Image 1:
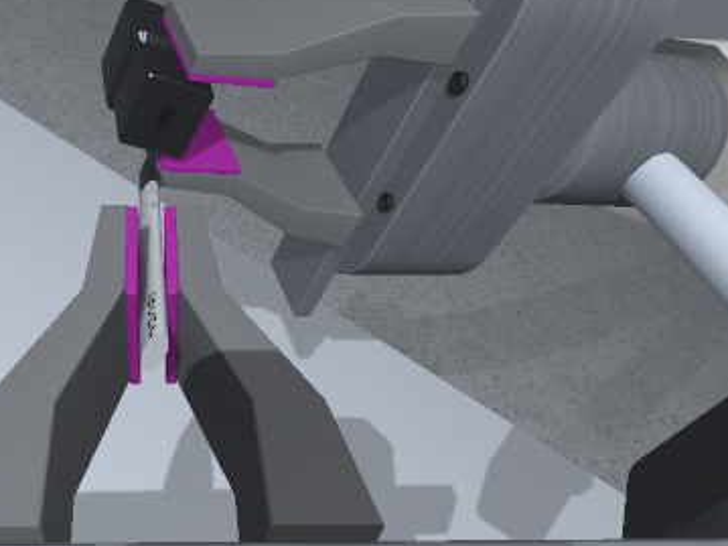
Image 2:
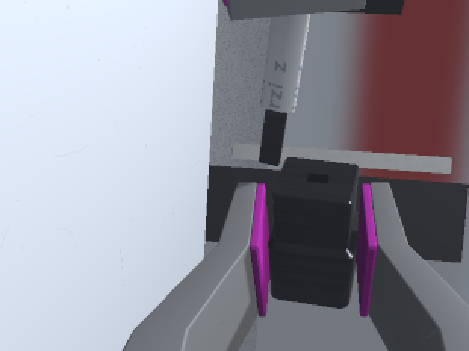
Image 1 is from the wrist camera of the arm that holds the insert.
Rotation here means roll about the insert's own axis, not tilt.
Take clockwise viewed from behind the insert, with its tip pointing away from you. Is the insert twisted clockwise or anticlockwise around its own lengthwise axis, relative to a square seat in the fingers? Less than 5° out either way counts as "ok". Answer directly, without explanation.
Clockwise
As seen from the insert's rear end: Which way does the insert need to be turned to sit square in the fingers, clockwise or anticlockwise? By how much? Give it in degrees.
20.6° anticlockwise
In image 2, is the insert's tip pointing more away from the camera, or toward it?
Away
